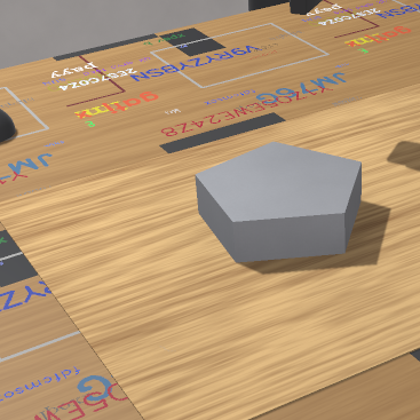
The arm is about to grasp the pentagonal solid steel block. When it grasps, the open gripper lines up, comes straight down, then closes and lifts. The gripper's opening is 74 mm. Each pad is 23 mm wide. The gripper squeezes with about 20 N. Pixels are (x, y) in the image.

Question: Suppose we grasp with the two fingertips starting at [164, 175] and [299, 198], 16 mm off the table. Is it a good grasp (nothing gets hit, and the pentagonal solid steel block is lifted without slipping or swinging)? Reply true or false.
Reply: false
